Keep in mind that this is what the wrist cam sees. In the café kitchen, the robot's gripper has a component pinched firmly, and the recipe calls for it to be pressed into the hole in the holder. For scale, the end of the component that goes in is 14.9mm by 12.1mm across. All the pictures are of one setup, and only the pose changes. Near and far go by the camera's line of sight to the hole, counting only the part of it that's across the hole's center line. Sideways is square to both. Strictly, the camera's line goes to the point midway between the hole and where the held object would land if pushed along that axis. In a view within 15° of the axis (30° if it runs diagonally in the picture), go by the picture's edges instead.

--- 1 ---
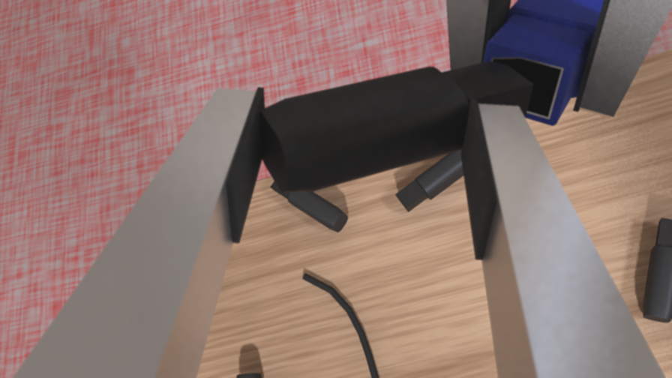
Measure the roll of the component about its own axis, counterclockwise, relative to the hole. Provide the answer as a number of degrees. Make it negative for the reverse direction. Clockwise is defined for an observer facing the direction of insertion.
0

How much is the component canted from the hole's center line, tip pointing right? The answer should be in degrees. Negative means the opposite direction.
32

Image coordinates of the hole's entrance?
(521, 84)

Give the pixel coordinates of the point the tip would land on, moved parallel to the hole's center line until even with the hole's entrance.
(514, 82)

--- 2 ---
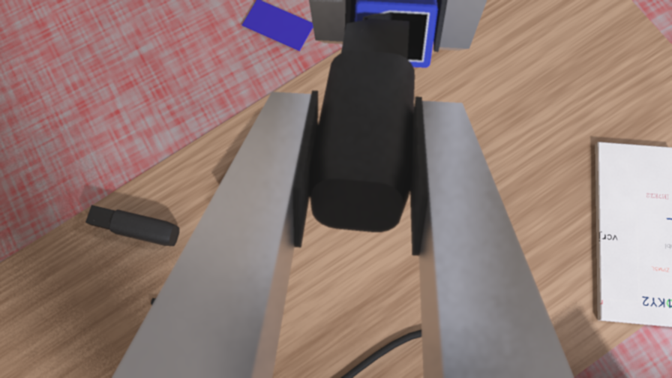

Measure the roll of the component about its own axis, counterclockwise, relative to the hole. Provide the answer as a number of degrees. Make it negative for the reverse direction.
0

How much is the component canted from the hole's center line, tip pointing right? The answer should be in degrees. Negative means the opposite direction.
2

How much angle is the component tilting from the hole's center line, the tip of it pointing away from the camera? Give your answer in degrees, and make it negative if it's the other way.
-5

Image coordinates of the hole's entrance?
(394, 36)

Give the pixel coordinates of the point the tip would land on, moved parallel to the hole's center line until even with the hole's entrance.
(376, 35)
